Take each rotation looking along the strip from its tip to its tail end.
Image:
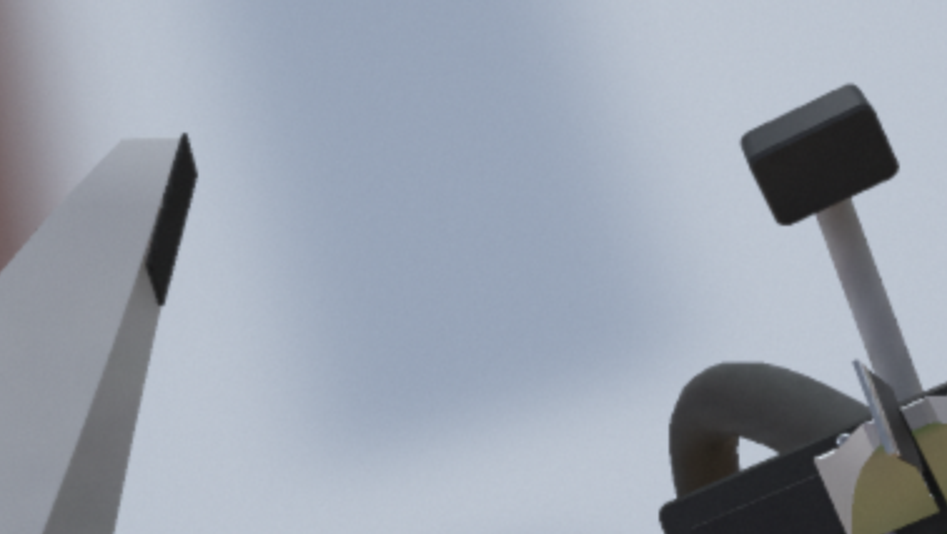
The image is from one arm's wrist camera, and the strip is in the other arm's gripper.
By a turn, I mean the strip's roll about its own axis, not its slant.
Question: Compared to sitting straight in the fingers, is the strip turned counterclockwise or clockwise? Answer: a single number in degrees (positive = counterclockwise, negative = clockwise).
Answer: -5
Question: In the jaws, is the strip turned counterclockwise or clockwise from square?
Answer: clockwise
